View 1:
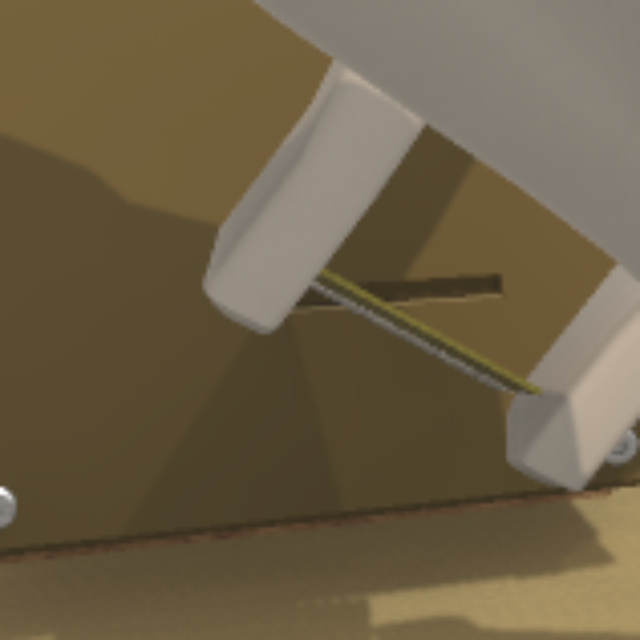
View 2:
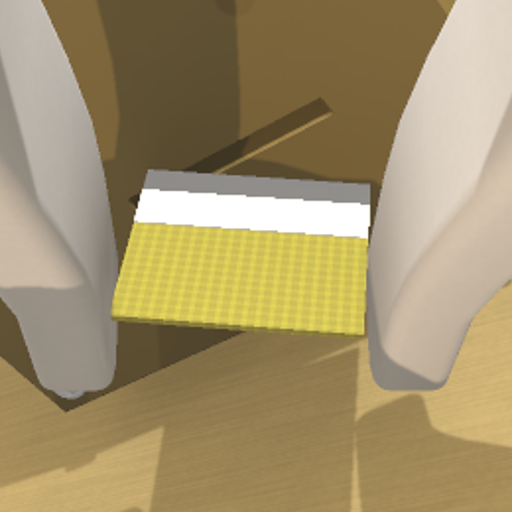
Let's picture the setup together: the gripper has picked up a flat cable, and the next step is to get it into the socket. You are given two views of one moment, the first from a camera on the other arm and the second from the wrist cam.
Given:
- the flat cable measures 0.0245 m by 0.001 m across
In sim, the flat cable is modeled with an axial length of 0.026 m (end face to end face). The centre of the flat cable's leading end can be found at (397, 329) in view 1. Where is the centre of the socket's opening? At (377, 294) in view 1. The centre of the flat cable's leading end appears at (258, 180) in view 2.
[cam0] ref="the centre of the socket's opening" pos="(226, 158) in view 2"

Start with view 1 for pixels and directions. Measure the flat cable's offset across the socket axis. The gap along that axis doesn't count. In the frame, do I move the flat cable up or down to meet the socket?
up

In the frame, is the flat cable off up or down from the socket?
down
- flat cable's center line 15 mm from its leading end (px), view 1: (415, 330)
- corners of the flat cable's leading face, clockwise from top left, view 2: (148, 169), (370, 184), (369, 192), (148, 177)
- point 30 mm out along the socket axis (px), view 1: (411, 332)

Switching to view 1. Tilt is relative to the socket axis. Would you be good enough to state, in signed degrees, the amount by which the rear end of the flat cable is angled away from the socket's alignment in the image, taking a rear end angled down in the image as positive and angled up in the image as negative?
-8°

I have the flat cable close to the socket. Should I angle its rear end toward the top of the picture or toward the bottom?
Bottom

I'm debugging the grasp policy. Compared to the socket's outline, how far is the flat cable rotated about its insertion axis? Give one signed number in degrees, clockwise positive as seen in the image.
35°

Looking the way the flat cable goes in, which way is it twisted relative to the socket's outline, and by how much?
Clockwise, 35°
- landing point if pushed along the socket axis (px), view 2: (258, 175)
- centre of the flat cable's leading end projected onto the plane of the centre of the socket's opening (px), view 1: (396, 328)
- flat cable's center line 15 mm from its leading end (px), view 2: (245, 261)
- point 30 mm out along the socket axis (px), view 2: (212, 359)

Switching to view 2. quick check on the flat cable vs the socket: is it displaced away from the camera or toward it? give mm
away from the camera, 2.1 mm

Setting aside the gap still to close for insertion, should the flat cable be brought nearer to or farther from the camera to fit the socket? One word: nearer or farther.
nearer

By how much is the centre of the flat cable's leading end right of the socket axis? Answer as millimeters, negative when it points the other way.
3.7

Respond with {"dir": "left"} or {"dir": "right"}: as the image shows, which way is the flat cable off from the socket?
{"dir": "right"}
